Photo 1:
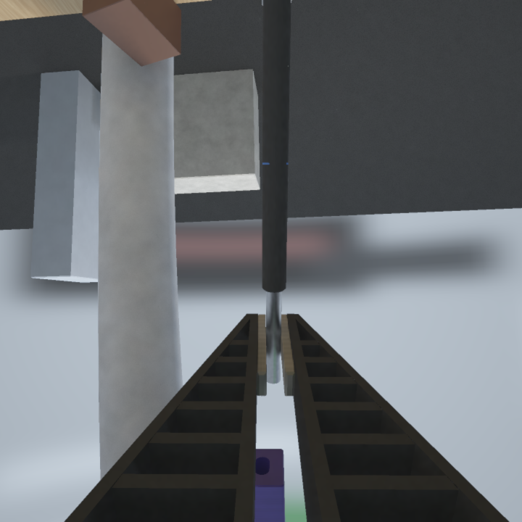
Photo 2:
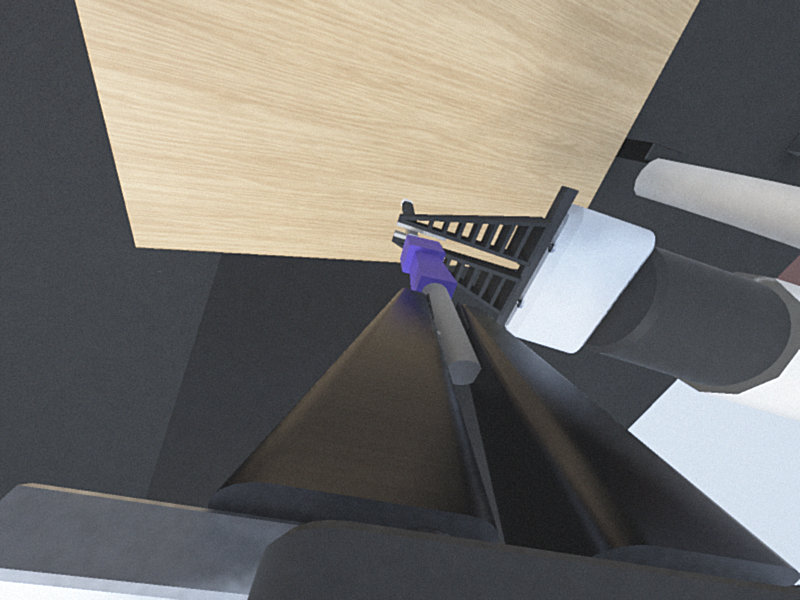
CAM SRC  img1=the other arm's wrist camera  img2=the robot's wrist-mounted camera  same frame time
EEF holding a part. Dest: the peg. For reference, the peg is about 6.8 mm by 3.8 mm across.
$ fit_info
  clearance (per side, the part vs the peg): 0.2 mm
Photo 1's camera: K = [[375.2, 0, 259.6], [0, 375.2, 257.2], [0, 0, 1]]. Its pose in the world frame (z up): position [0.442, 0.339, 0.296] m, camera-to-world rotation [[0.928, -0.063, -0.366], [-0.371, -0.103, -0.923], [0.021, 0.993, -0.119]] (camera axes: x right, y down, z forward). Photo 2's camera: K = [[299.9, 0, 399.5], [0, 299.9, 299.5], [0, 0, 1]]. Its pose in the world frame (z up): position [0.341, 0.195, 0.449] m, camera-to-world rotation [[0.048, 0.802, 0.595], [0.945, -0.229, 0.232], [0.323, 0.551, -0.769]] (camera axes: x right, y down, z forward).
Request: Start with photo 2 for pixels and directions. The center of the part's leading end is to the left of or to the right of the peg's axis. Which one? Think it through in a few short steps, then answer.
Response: Leading end at x=419, y=250, peg at x=412, y=238
Gap along the axis ≈ 26.4 mm
Pushed straight on, it lands at x=416, y=233
Its miss has a component of 4.2 px to the right
Scale that way ≈ 1.96 px/mm
Offset = 4.2 / 1.96 = 2.1 mm
Answer: Right

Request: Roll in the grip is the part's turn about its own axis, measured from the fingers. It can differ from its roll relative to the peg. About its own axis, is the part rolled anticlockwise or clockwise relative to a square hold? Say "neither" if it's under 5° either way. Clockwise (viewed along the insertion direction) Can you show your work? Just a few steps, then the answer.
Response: Across its leading end, its midline runs from x=403, y=246 to x=435, y=254
Square in the fingers, that would run from x=403, y=246 to x=435, y=255
So it's rolled about 2° anticlockwise
Answer: neither

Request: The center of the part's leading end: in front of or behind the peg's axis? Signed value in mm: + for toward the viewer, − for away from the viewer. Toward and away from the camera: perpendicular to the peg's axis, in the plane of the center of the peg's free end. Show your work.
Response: Photo 2: leading end at x=419, y=250, peg at x=412, y=238
Photo 1: leading end at x=262, y=465, peg at x=272, y=376
Let g be the gap along the axis, d the offset away from photo 2's camera, and s the offset to the right in photo 2
s ≈ 2.1 mm
In photo 2 it looks 5.7 mm out along the axis: 0.29 g + 0.96 d - 0.02 s = 5.7
In photo 1 it looks 23.3 mm out along the axis: 0.86 g + 0.23 d + 0.45 s = 23.3
Solving: g = 26.5 mm, d = -2.0 mm
Answer: 2.0

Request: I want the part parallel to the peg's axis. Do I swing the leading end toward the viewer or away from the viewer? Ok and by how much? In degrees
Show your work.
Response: Leading end at x=419, y=250
50 mm back along its center line: x=442, y=315
If it were straight, that would be at x=431, y=308
The difference has a component of 9.6 px away from the viewer
At about 2.96 px/mm, that's 9.6 / 2.96 = 3.2 mm
Its tail end leans asin(3.2 / 50) = 4° that way, so its leading end points toward the viewer
Answer: Away, 4°

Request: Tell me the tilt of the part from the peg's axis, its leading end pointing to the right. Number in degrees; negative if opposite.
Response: -3

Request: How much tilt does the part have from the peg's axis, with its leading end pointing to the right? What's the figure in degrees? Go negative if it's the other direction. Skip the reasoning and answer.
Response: -3
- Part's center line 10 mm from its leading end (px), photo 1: x=263, y=498
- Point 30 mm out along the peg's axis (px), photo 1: x=271, y=474
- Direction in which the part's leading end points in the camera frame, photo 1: [-0.03, -0.99, -0.14]
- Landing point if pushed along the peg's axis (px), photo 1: x=262, y=378
